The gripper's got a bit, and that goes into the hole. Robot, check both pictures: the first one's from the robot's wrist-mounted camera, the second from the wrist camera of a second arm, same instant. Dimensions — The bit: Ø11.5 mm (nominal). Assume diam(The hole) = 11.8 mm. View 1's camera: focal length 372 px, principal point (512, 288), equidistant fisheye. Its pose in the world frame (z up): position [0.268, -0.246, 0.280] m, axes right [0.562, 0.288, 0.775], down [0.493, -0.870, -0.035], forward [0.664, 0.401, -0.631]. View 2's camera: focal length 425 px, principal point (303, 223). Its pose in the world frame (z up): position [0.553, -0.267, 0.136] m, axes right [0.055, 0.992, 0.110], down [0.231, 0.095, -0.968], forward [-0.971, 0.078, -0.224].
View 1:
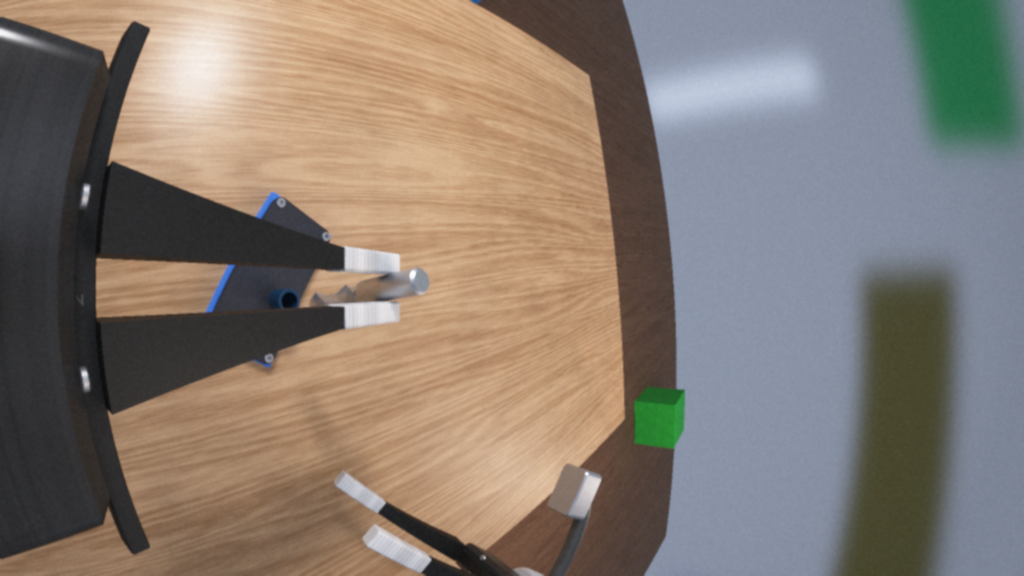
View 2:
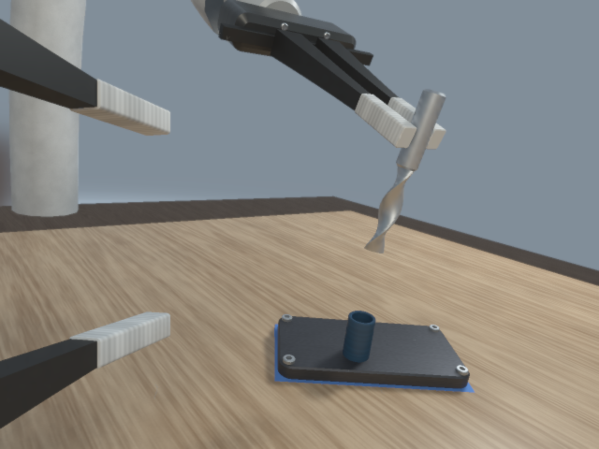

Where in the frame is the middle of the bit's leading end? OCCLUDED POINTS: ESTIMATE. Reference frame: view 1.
(313, 303)
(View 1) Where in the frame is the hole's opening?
(289, 301)
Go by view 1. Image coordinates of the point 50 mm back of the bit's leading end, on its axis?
(366, 292)
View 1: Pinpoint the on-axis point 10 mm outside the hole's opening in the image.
(294, 301)
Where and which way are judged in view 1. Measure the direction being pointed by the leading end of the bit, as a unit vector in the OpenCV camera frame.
[-0.87, 0.13, 0.47]
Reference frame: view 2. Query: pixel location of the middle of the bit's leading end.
(373, 250)
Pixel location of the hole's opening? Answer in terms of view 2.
(362, 317)
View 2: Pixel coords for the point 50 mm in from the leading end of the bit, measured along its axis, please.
(407, 162)
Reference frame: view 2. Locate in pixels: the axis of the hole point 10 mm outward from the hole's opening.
(365, 301)
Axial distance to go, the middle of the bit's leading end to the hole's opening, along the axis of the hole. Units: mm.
41 mm
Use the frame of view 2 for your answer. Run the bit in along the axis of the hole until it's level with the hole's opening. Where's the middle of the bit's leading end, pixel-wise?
(362, 316)
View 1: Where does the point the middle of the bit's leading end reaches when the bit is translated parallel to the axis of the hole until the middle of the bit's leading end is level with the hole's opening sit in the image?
(289, 301)
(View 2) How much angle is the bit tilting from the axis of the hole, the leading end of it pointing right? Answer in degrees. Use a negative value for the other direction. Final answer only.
-10
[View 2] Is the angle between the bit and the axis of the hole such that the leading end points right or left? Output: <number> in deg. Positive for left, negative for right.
10
